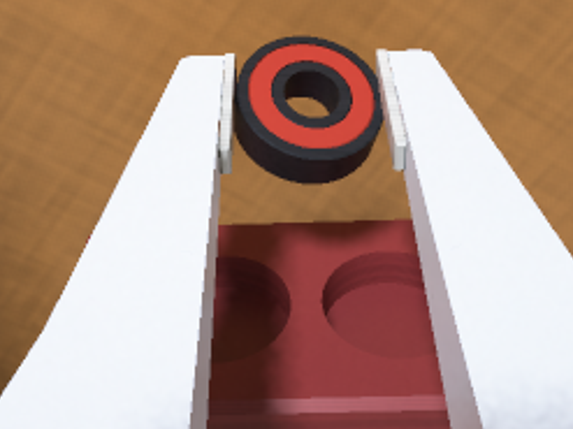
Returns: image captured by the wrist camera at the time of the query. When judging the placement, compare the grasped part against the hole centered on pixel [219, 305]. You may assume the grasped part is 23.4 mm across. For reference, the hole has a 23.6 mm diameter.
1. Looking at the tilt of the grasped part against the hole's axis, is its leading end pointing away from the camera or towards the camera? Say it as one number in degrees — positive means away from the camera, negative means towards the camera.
+23
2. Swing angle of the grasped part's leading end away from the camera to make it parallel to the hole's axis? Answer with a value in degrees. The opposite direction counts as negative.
-23
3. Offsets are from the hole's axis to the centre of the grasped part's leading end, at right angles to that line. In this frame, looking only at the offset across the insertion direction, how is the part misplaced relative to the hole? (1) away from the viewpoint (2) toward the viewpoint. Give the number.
1
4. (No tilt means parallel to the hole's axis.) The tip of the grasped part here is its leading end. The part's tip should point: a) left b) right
b
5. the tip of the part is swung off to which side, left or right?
left
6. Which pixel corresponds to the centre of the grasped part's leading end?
(304,119)
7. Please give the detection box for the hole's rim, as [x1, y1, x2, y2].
[147, 256, 290, 362]
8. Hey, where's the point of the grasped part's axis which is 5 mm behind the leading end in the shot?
(309,101)
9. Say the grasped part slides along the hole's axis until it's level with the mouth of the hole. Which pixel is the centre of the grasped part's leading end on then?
(308,262)
